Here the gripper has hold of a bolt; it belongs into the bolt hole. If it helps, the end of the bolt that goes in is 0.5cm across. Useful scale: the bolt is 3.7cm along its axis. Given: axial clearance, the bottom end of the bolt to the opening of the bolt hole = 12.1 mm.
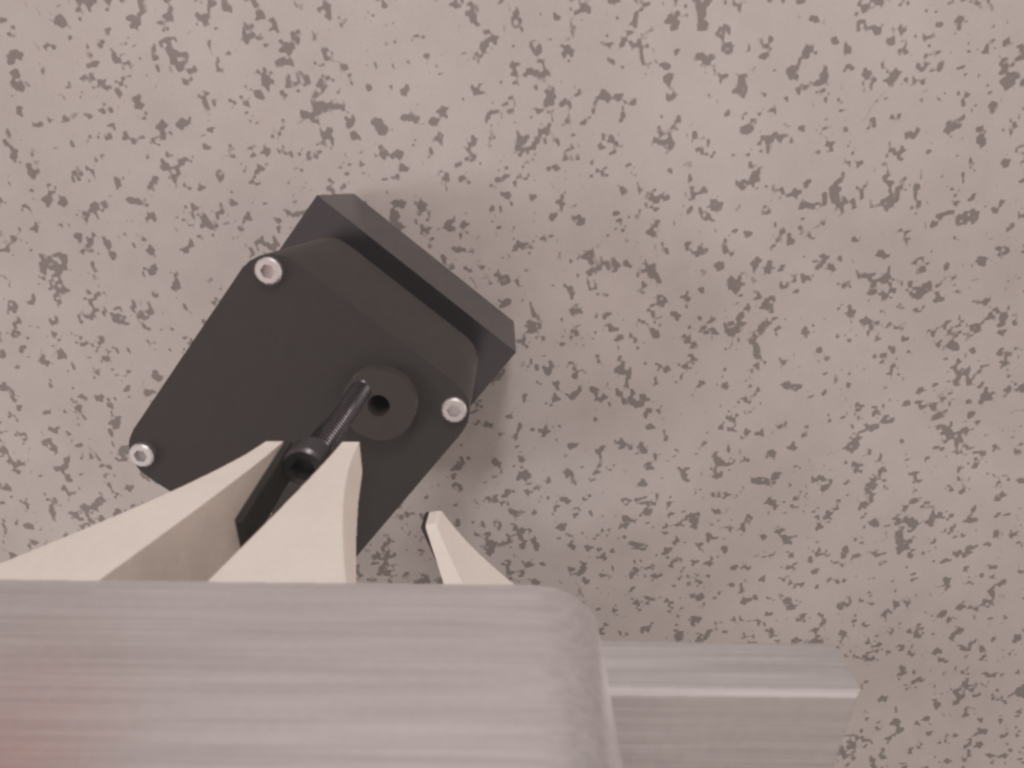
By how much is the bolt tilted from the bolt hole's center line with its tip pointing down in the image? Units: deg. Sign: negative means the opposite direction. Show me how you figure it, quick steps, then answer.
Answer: Tip at (361, 389)
30 mm back along its center line: (316, 451)
If it were straight, that would be at (324, 442)
The difference has a component of 9.5 px down in the image
At about 5.22 px/mm, that's 9.5 / 5.22 = 1.8 mm
Its tail end leans asin(1.8 / 30) = 3° that way, so its tip points up in the image
Answer: -3
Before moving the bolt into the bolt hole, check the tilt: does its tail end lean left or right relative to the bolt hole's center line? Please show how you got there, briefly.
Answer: Tip at (361, 389)
30 mm back along its center line: (316, 451)
If it were straight, that would be at (324, 442)
The difference has a component of 8.8 px left
At about 5.62 px/mm, that's 8.8 / 5.62 = 1.6 mm
Its tail end leans asin(1.6 / 30) = 3° that way, so its tip points right
Answer: Left
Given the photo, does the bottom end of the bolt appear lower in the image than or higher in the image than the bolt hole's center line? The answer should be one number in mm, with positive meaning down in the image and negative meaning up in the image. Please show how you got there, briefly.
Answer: Tip at (361, 389), bolt hole at (378, 405)
Gap along the axis ≈ 12.1 mm
Pushed straight in, it lands at (372, 374)
Its miss has a component of 31.6 px up in the image
Scale that way ≈ 3.92 px/mm
Offset = 31.6 / 3.92 = 8.1 mm
Answer: -8.1
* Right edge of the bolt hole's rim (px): (389, 405)
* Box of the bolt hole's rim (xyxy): [367, 395, 389, 416]
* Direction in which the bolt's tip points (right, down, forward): [0.06, -0.36, 0.93]
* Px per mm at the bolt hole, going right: 4.1
